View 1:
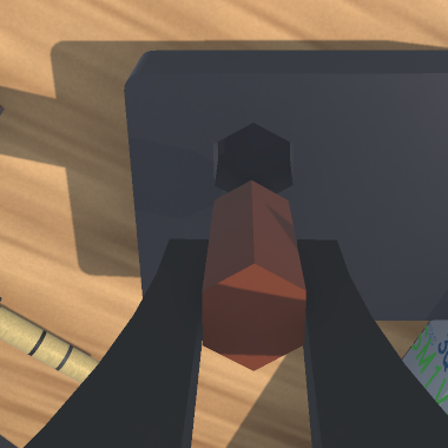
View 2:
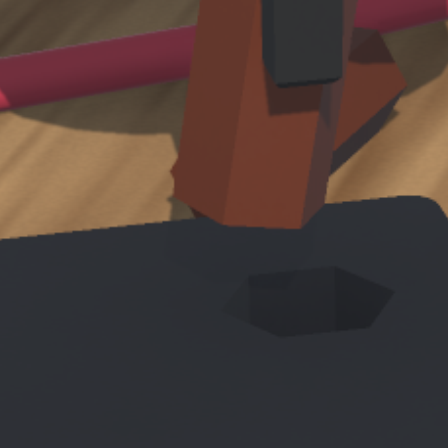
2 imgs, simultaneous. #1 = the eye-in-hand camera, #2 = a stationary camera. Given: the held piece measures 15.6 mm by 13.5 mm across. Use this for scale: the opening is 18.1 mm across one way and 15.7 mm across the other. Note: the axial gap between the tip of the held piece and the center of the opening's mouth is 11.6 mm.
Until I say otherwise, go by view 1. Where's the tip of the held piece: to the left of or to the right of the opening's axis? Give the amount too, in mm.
0 mm
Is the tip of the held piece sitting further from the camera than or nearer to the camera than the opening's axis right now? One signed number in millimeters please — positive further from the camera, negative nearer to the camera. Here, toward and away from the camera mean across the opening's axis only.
6
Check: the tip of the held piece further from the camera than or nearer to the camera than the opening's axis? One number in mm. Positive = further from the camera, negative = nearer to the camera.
6
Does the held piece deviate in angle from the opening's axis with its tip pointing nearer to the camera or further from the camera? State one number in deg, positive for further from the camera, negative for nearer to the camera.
10
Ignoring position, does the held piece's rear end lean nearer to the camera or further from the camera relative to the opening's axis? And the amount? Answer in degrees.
Nearer, 10 degrees
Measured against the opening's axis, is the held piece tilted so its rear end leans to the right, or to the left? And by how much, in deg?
Right, 1 degree
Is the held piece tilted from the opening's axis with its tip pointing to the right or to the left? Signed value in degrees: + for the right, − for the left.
-1
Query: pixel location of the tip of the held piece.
[251, 220]
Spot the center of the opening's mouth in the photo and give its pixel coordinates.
[253, 165]
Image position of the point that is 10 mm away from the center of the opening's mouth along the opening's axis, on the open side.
[253, 188]
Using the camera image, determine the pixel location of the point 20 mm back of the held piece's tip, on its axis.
[252, 267]
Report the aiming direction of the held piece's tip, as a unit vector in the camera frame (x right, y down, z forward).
[-0.04, -0.23, 0.97]
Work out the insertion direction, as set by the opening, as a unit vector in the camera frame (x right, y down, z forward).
[-0.02, -0.39, 0.92]
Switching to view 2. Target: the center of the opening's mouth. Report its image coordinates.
[308, 301]
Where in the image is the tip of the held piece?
[248, 200]
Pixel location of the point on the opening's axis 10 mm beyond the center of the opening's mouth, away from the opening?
[306, 210]
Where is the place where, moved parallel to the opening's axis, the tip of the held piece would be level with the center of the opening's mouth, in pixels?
[251, 305]
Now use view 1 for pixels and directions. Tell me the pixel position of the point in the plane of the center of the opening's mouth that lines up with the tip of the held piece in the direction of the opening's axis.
[251, 190]
